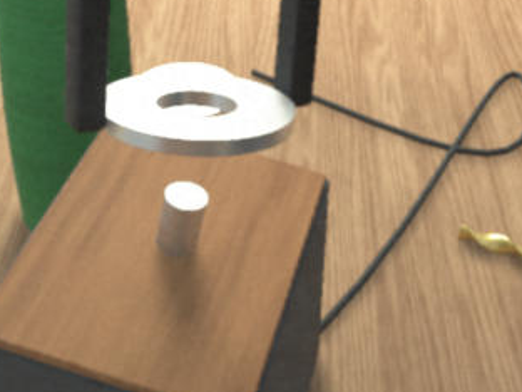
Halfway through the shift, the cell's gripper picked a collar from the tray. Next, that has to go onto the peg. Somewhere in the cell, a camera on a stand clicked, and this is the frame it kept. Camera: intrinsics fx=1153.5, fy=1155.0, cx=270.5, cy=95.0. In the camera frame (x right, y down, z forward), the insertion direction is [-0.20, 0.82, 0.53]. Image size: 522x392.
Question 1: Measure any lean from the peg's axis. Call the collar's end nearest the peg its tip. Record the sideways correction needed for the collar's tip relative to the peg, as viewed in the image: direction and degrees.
Left, 8°
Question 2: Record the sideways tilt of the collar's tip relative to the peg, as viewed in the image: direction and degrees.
Right, 8°
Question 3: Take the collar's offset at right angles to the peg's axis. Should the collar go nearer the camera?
No
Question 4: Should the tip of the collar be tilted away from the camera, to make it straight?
Yes
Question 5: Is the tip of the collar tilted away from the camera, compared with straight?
No
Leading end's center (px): (196, 120)
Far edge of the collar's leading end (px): (205, 89)
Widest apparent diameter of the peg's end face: 43 px
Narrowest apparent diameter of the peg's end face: 26 px
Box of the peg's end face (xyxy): [165, 182, 207, 209]
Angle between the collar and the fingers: 0 degrees
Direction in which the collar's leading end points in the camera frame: [-0.07, 0.95, 0.32]
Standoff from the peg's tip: 30 mm
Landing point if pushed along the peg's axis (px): (178, 204)
